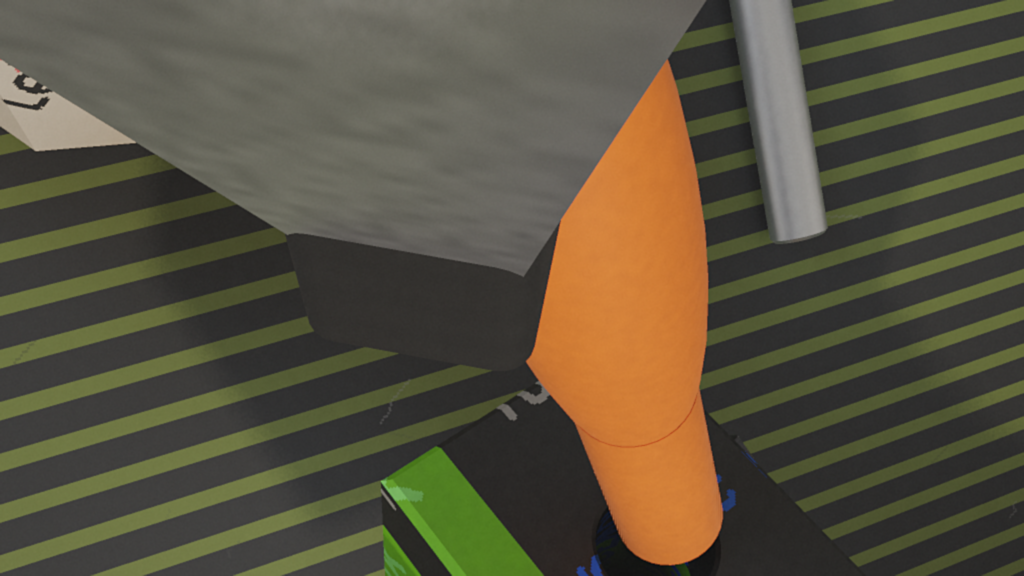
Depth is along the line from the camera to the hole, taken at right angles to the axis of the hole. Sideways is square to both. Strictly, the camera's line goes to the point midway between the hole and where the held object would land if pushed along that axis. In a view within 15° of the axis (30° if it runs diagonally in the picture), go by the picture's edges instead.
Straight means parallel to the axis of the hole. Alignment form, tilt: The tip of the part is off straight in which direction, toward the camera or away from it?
The tip is off straight by 9° away from the camera.

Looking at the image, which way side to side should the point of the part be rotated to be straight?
Left

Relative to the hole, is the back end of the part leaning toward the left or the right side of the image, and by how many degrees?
Toward the left side, 15 degrees

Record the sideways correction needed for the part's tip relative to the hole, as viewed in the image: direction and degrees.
Left, 15°

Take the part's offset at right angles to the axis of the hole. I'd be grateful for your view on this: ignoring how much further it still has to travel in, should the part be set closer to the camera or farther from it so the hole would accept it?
closer
